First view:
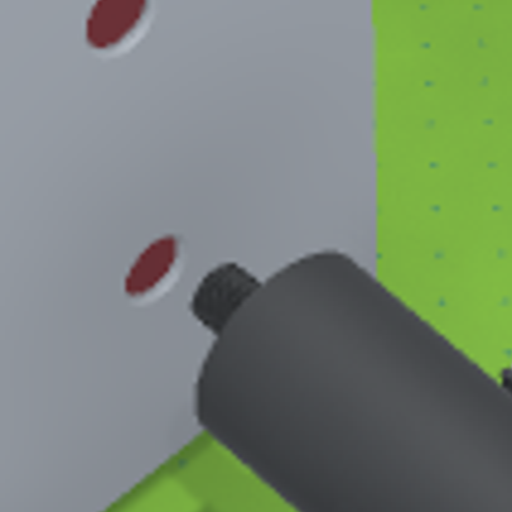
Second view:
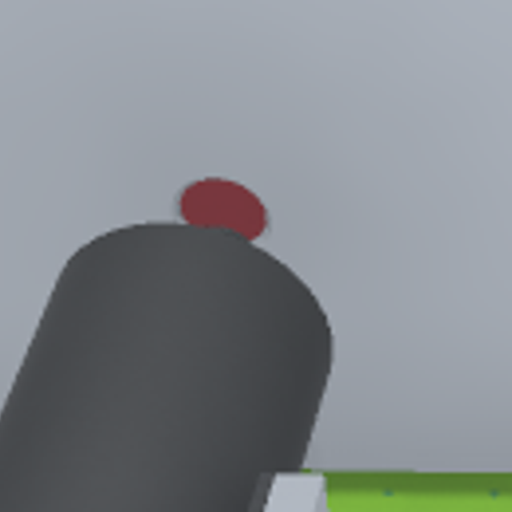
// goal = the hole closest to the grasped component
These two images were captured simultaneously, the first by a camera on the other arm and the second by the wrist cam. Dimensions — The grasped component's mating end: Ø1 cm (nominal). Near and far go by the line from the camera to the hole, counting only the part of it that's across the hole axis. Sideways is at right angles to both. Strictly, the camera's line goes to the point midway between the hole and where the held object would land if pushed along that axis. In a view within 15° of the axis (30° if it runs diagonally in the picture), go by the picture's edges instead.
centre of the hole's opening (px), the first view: (156, 270)
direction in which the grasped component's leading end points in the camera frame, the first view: [-0.66, -0.47, 0.59]
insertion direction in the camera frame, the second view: [0.01, -0.69, 0.72]
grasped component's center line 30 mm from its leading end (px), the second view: (158, 433)
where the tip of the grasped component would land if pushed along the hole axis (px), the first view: (167, 250)
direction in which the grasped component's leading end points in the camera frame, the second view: [0.04, -0.69, 0.73]
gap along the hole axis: 1.05 cm
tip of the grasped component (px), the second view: (221, 256)
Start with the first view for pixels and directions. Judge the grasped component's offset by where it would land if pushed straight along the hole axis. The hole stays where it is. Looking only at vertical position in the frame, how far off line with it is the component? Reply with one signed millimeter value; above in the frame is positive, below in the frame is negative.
+3.3 mm
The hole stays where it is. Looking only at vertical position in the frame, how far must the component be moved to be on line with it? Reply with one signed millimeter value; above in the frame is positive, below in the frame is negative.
-3.3 mm
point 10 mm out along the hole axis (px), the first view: (201, 307)
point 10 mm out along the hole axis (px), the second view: (205, 268)
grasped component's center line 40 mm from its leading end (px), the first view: (411, 458)
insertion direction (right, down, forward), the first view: [-0.68, -0.46, 0.57]
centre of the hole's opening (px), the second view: (221, 218)
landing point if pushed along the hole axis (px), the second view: (238, 203)
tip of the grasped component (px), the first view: (215, 289)
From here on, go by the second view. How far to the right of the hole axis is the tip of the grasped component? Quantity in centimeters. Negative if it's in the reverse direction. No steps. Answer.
0.14
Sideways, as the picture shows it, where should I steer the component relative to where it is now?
Further left
